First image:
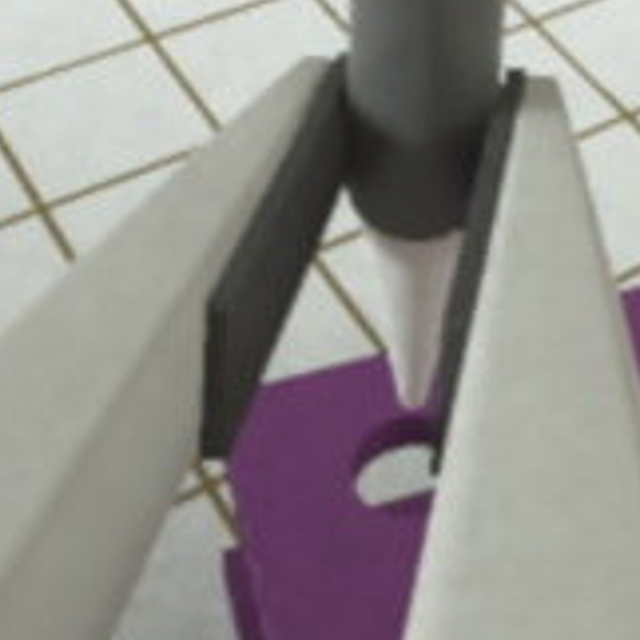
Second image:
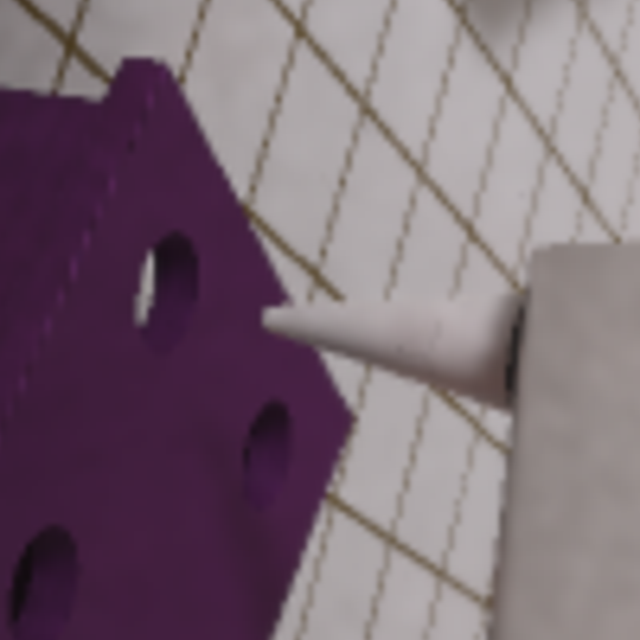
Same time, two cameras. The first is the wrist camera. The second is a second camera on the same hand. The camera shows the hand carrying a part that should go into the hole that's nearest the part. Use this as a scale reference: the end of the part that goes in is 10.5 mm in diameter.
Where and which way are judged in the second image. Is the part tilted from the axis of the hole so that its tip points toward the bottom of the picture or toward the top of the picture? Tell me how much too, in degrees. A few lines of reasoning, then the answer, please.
Tip at (268, 318)
20 mm back along its center line: (485, 349)
If it were straight, that would be at (482, 353)
The difference has a component of 4.5 px toward the top of the picture
At about 11.98 px/mm, that's 4.5 / 11.98 = 0.4 mm
Its rear end leans asin(0.4 / 20) = 1° that way, so its tip points toward the bottom of the picture
So: 1° down
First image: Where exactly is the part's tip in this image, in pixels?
(412, 399)
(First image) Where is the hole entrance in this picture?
(413, 464)
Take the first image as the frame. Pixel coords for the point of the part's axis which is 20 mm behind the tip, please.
(419, 230)
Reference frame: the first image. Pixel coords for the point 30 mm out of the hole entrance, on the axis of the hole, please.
(419, 229)
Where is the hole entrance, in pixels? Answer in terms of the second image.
(169, 293)
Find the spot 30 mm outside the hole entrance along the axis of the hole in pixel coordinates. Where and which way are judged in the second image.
(482, 344)
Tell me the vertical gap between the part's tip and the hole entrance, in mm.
10.5
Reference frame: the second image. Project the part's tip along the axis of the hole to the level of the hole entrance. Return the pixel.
(162, 300)
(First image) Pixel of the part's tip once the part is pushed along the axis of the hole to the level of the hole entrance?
(410, 476)
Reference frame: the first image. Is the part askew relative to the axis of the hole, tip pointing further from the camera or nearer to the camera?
nearer
